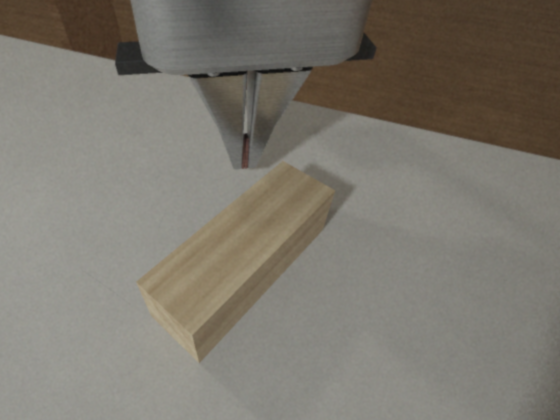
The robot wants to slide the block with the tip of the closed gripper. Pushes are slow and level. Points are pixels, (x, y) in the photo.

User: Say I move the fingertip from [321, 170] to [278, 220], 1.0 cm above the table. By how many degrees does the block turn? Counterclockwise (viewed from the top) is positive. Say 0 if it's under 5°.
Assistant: 0
